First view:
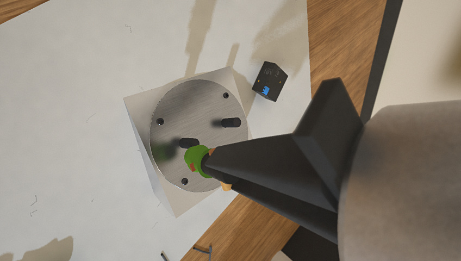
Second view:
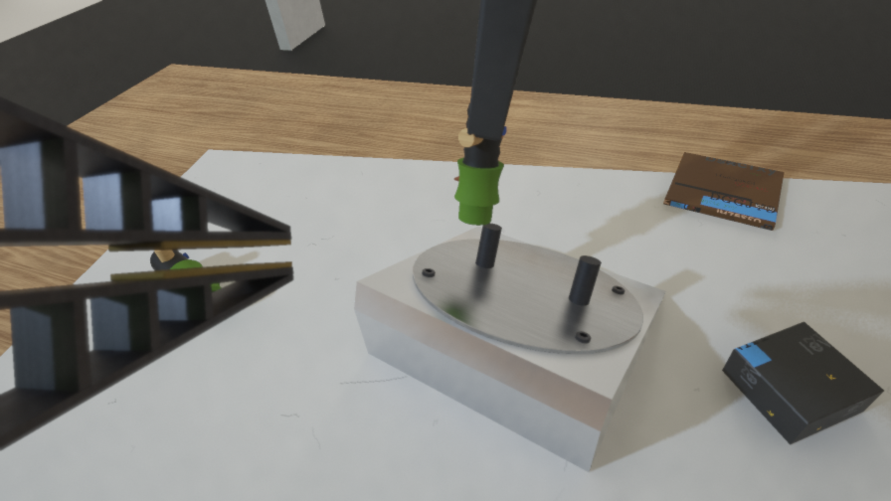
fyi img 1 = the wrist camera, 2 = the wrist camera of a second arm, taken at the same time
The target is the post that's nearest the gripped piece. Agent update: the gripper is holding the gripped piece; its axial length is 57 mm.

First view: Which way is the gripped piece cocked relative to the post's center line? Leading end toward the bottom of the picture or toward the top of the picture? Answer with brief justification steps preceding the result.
Leading end at [193, 156]
20 mm back along its center line: [204, 160]
If it were straight, that would be at [204, 158]
The difference has a component of 2.4 px toward the bottom of the picture
At about 1.27 px/mm, that's 2.4 / 1.27 = 1.9 mm
Its back end leans asin(1.9 / 20) = 5° that way, so its leading end points toward the top of the picture
=> Up
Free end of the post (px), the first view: [194, 144]
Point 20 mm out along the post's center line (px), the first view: [205, 145]
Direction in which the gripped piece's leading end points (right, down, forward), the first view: [-0.59, -0.09, 0.80]
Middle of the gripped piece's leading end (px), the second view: [474, 219]
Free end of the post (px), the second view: [492, 226]
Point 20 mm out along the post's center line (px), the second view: [499, 189]
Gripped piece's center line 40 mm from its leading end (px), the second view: [483, 141]
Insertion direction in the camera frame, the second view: [-0.15, 0.91, 0.38]
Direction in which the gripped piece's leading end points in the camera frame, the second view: [-0.07, 0.90, 0.43]
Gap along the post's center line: 3.7 mm
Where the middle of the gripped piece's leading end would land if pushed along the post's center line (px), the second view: [473, 225]
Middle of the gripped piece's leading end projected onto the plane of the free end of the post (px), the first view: [191, 155]
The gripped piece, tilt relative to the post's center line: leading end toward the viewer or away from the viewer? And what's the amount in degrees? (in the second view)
Away, 4°
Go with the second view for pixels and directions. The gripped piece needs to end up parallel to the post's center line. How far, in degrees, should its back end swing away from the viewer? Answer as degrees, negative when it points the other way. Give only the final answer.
4
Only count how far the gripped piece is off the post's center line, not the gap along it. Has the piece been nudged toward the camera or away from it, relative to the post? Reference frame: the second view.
Toward it
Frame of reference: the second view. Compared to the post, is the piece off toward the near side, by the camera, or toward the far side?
Toward the near side, 4.6 mm.
